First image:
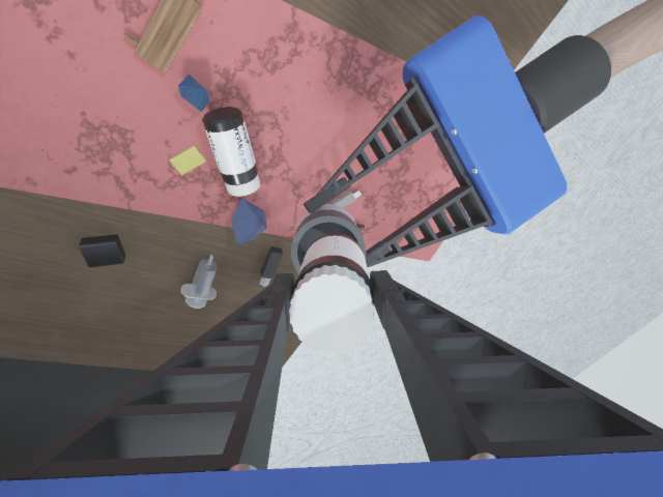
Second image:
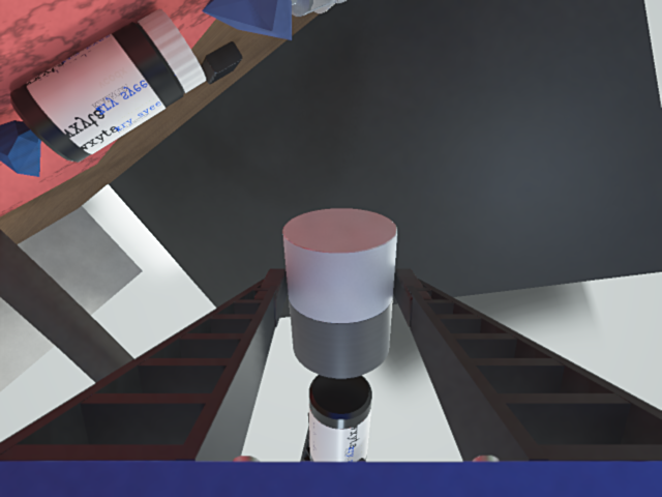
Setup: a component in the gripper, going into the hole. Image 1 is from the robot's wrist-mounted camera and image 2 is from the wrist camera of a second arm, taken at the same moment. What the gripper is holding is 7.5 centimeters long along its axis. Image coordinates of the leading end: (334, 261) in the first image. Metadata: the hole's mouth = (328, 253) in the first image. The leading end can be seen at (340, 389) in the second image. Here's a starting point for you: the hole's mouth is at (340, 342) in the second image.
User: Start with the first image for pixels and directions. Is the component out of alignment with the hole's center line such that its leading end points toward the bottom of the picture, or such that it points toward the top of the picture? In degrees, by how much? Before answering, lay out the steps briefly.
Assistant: Leading end at (334, 261)
50 mm back along its center line: (333, 291)
If it were straight, that would be at (338, 291)
The difference has a component of 0.1 px toward the top of the picture
At about 2.03 px/mm, that's 0.1 / 2.03 = 0.0 mm
Its back end leans asin(0.0 / 50) = 0° that way
Answer: 0 degrees
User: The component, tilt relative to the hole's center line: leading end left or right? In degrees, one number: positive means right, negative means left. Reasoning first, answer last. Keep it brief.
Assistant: Leading end at (334, 261)
50 mm back along its center line: (333, 291)
If it were straight, that would be at (338, 291)
The difference has a component of 5.5 px left
At about 2.16 px/mm, that's 5.5 / 2.16 = 2.5 mm
Its back end leans asin(2.5 / 50) = 3° that way, so its leading end points right
Answer: +3
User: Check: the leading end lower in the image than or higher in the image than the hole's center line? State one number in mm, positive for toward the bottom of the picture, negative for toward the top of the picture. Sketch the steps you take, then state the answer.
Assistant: Leading end at (334, 261), hole at (328, 253)
Gap along the axis ≈ 29.9 mm
Pushed straight in, it lands at (333, 249)
Its miss has a component of 3.7 px toward the top of the picture
Scale that way ≈ 1.43 px/mm
Offset = 3.7 / 1.43 = 2.6 mm
Answer: -2.6
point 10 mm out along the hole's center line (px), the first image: (328, 257)
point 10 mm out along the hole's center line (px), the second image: (340, 356)
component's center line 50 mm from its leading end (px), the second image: (338, 444)
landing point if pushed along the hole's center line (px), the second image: (340, 347)
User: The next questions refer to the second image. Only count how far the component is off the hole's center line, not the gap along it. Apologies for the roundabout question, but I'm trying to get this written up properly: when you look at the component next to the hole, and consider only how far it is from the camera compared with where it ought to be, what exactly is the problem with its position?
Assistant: It's too close to the camera
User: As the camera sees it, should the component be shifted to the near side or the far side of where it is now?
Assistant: the far side
